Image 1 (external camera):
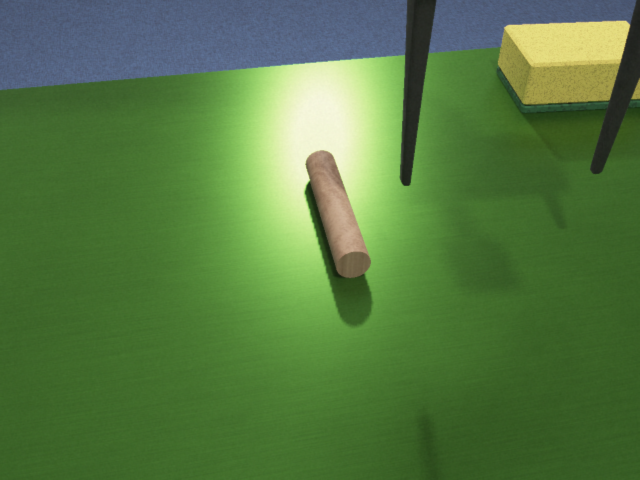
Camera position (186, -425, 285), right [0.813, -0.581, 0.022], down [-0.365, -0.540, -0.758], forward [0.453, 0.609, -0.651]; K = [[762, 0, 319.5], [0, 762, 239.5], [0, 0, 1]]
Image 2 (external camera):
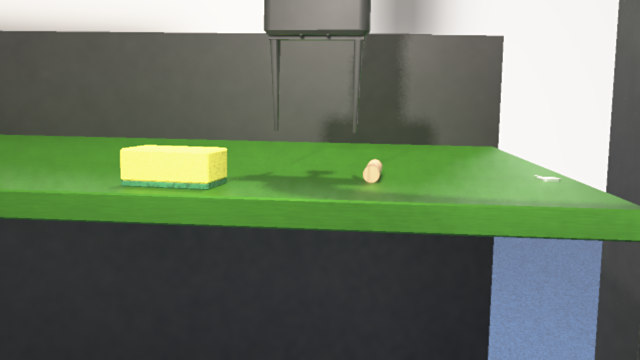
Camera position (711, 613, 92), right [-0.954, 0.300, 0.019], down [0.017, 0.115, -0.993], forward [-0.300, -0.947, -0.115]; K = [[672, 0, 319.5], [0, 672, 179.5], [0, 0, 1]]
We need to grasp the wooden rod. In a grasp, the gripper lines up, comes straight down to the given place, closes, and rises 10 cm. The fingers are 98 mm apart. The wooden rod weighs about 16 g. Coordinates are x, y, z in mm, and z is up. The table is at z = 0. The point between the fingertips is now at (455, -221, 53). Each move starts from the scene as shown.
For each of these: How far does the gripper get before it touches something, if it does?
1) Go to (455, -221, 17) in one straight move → All the way
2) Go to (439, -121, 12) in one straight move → All the way
